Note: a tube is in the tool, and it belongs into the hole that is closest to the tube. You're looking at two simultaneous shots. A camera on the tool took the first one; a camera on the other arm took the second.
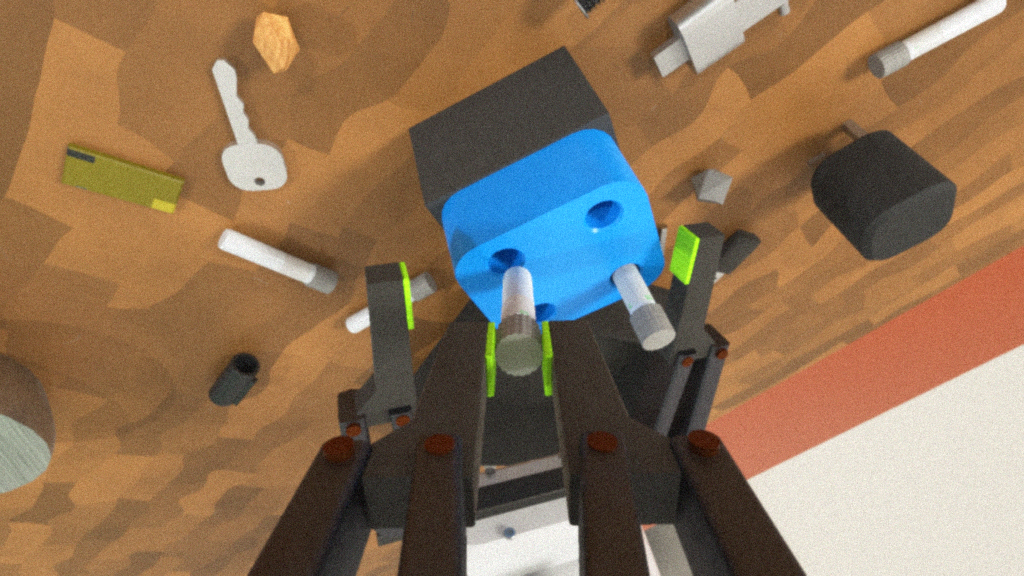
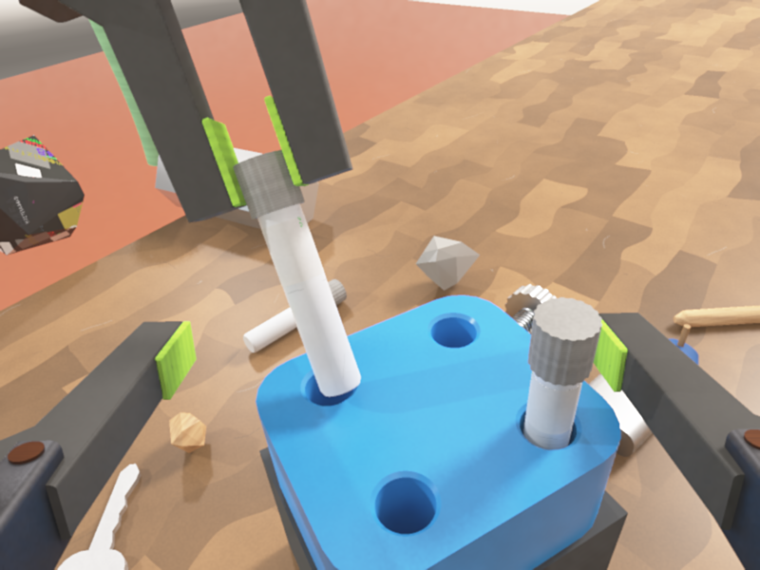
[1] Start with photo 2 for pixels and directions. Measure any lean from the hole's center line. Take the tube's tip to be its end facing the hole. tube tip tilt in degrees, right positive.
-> 10

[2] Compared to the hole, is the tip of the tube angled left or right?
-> Right.

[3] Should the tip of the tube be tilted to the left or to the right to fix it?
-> The tip should be tilted to the left.

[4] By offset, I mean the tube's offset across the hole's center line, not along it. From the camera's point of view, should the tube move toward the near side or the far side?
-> Toward the far side.

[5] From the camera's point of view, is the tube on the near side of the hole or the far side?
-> The near side.

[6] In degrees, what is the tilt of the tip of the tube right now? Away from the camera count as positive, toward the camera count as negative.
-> -30°

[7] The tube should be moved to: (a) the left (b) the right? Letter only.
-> a

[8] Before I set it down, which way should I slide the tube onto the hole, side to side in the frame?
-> Left
